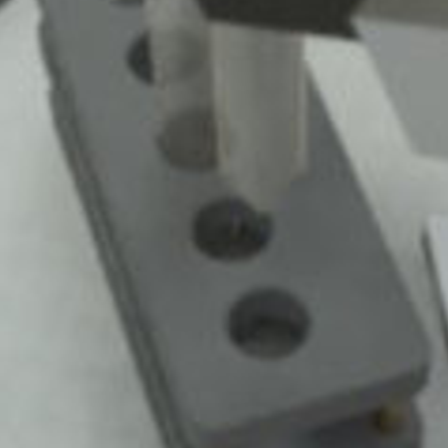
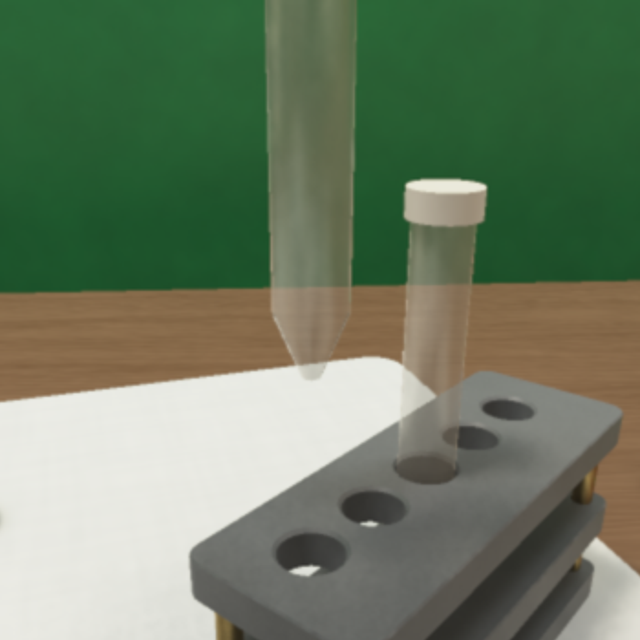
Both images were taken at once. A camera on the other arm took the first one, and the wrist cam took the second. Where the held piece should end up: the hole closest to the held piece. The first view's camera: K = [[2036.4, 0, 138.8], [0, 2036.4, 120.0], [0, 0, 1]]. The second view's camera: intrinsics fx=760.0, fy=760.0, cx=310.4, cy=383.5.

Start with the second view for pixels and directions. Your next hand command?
It's lined up and straight, so push it straight in.
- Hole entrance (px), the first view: (268, 321)
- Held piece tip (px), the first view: (263, 204)
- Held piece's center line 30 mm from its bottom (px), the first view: (258, 71)
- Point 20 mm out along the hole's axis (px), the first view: (265, 249)
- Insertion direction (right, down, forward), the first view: [0.07, 0.59, 0.80]
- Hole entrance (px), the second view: (311, 550)
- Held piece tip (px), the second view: (311, 377)
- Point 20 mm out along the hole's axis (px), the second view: (311, 444)
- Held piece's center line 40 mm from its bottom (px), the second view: (311, 92)
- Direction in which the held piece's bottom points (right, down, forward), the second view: [0.00, 0.91, 0.41]
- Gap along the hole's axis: 32 mm
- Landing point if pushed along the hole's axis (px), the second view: (311, 550)
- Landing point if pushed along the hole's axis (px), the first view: (267, 321)
